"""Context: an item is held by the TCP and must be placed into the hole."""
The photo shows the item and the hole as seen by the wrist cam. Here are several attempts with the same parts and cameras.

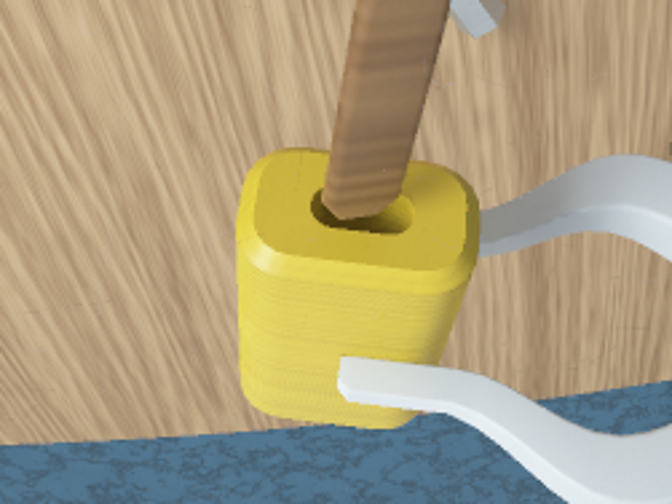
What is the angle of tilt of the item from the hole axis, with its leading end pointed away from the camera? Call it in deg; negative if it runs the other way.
-3

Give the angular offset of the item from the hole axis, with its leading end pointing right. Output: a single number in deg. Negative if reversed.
-2

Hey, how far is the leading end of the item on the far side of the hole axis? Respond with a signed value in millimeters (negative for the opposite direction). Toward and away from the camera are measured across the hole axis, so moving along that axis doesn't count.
-2.5
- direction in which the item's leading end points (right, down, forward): [-0.05, 0.64, 0.76]

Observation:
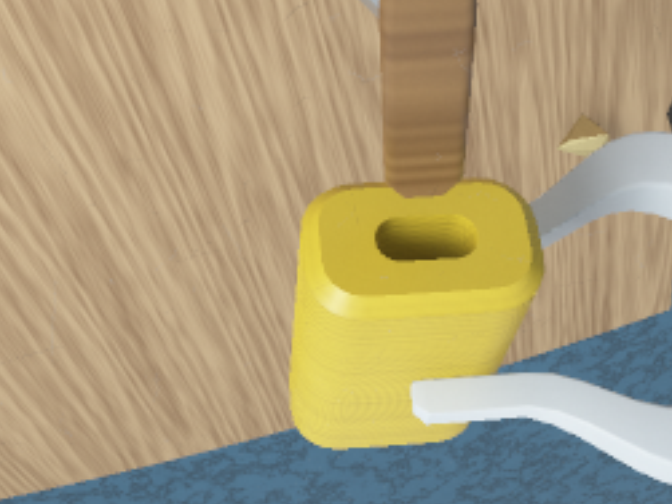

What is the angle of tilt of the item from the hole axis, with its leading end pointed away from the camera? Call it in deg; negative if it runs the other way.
+2

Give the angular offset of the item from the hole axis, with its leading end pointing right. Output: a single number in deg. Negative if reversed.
+6

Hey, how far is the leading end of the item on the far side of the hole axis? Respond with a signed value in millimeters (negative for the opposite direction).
+4.4
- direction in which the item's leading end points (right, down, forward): [0.11, 0.60, 0.79]

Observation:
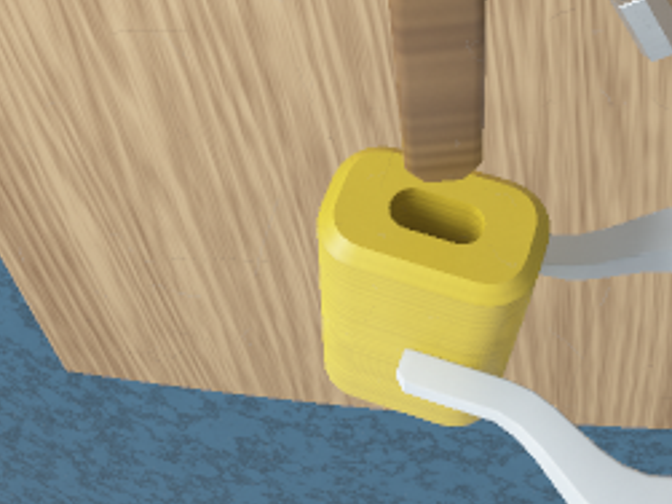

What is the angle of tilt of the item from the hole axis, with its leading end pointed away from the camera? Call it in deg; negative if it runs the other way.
+2

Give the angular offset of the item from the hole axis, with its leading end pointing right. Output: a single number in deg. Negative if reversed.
+5

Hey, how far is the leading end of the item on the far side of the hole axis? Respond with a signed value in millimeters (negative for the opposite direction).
+0.1
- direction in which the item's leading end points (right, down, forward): [0.16, 0.56, 0.81]

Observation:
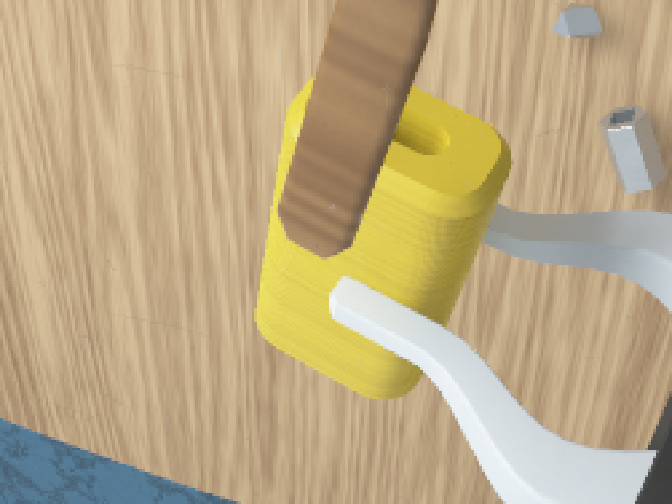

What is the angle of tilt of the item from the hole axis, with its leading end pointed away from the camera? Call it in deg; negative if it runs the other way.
-3

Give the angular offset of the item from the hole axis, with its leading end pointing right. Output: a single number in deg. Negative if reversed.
-4

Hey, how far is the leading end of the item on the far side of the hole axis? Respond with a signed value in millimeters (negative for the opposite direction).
-28.3
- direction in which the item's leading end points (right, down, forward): [-0.17, 0.71, 0.68]

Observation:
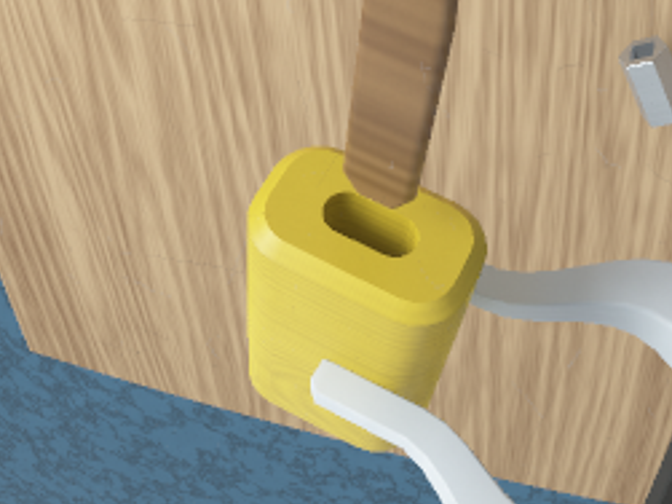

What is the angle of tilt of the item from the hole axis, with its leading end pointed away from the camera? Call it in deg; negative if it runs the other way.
0

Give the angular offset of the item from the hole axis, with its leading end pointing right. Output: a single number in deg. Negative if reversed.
0

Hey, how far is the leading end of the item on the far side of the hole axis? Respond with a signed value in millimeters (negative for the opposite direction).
+0.4
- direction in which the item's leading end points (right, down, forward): [0.00, 0.61, 0.79]
